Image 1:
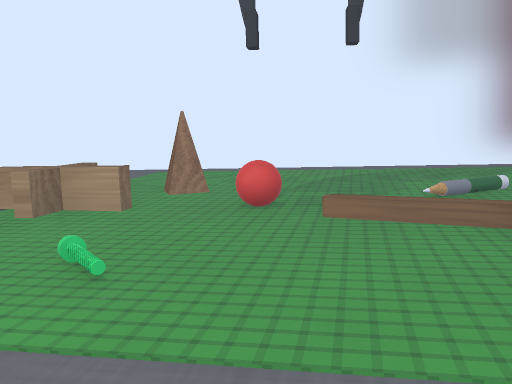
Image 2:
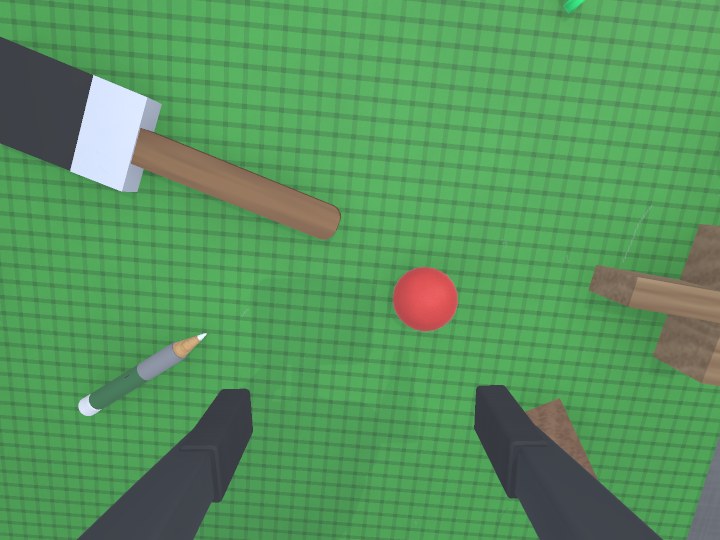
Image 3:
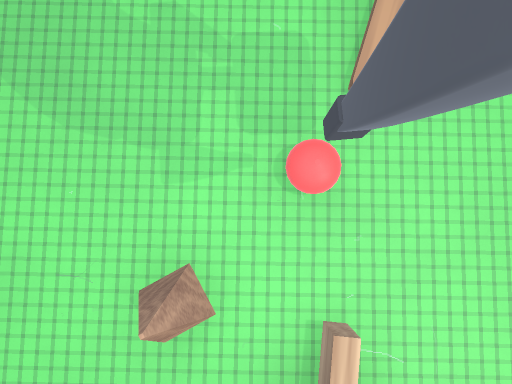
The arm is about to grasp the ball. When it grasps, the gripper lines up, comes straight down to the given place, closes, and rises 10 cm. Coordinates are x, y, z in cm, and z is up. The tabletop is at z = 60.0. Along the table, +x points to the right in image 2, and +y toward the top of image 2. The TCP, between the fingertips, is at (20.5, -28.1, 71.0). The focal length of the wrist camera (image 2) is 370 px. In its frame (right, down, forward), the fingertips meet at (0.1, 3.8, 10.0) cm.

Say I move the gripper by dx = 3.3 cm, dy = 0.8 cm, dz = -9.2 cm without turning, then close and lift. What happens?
It's held firmly, and lifts cleanly.

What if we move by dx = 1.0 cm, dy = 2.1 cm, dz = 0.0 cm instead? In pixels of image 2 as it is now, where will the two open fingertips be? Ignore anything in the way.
(284, 336) and (516, 333)

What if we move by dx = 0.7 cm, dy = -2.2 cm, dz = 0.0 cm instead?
(280, 482) and (493, 479)

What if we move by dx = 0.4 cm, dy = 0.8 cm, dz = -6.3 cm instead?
(300, 312) and (439, 310)

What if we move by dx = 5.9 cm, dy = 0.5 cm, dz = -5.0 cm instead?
(433, 328) and (583, 326)

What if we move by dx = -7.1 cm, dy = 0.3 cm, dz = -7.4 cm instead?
(143, 315) and (272, 313)

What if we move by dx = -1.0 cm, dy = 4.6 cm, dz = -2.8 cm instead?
(238, 230) and (425, 227)

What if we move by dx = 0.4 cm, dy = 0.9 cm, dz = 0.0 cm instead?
(266, 381) and (492, 378)
